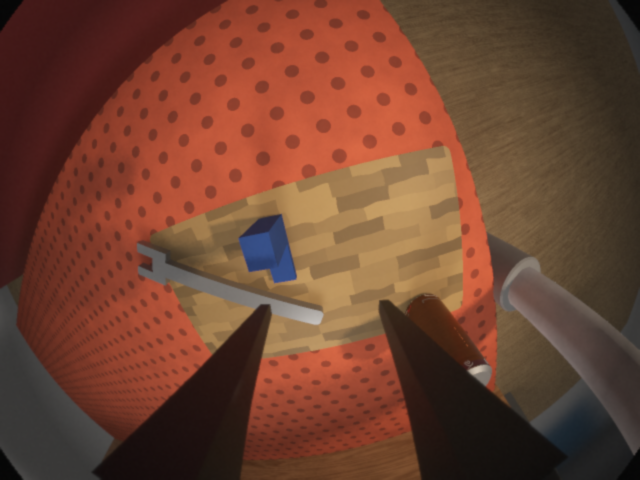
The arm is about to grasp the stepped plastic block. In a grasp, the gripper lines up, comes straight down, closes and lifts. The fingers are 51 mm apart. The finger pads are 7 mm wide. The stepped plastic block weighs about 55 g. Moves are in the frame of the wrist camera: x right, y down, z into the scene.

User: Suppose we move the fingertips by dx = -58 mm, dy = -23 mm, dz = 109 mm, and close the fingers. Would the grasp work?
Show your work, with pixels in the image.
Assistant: Open fingertips: [235, 250] and [287, 248]
Their height above the table: 34 mm
Way in: clear.
The fingers overlap it by 33 mm from their tips.
Width at the pads: 25 mm
Once gripped, the pads press on it head-on.
Weight: about 55 g
Center of mass: [269, 244], 3 mm horizontally from the middle of where it's gripped
The pads can hold that.
Answer: Yes

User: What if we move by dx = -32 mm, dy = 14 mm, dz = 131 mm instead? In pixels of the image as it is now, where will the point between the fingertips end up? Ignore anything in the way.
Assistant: [290, 285]

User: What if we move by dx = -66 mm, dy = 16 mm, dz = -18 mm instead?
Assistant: [182, 342]

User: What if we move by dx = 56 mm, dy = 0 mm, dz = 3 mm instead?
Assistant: [432, 301]

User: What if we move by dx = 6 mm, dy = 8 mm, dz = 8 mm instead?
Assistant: [336, 318]

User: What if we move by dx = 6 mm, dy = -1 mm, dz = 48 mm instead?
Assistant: [332, 285]

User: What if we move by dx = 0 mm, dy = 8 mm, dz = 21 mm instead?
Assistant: [324, 310]

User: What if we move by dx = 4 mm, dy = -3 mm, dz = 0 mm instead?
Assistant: [333, 302]

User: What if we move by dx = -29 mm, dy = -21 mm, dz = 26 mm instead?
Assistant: [274, 258]
